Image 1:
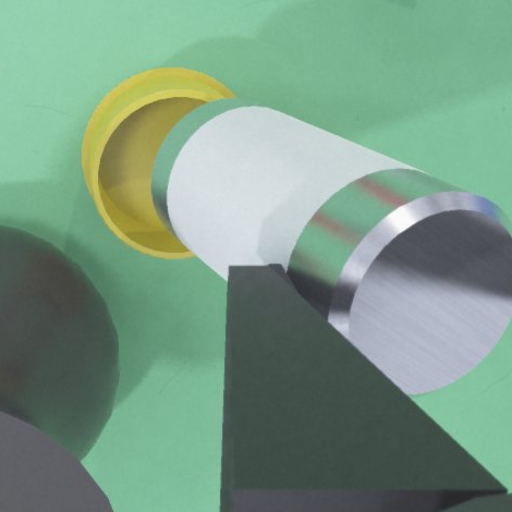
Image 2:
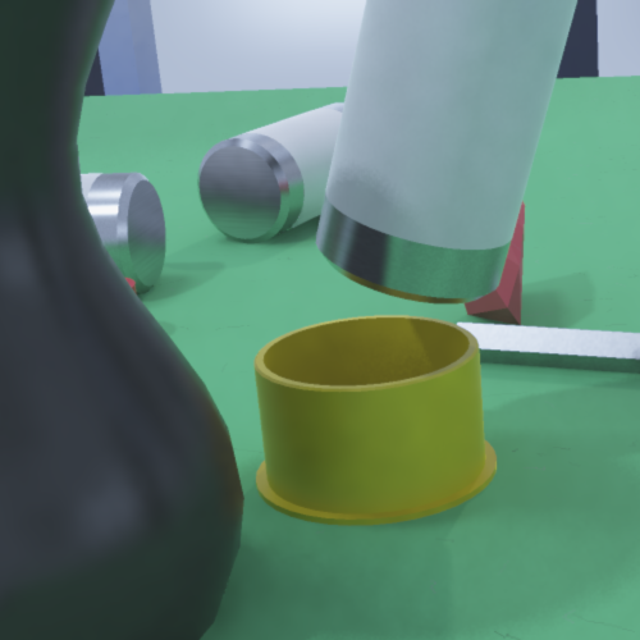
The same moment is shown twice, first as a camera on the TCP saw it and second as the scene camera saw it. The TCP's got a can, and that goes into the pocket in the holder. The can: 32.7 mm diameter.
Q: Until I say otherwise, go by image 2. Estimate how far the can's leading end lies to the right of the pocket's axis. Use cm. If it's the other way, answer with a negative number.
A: 0.8
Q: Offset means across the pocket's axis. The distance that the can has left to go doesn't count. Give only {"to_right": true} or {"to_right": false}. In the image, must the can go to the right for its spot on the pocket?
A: {"to_right": false}
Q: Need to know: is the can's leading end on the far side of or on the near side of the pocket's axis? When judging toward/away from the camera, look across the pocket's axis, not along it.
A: far side
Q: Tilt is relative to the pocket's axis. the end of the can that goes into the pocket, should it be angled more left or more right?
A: right
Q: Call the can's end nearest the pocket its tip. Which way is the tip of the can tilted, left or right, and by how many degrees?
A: Left, 17 degrees
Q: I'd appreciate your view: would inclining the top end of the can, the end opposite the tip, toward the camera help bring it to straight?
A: No
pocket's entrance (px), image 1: (177, 177)
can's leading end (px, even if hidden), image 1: (219, 173)
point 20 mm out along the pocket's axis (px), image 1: (187, 199)
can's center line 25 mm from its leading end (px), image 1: (277, 208)
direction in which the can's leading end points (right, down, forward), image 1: [-0.30, -0.37, 0.88]
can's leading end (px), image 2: (405, 269)
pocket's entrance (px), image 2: (366, 349)
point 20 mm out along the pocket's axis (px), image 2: (357, 238)
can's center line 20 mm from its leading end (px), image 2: (432, 160)
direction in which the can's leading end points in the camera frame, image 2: [-0.24, 0.89, 0.38]
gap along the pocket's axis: 1.3 cm
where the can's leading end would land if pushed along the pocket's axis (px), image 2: (411, 340)
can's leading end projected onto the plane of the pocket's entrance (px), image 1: (211, 160)
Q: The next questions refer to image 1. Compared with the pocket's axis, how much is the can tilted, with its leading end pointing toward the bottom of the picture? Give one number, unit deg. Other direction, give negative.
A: -3
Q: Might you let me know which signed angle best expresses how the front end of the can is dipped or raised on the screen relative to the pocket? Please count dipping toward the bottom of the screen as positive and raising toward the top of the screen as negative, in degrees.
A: -3°
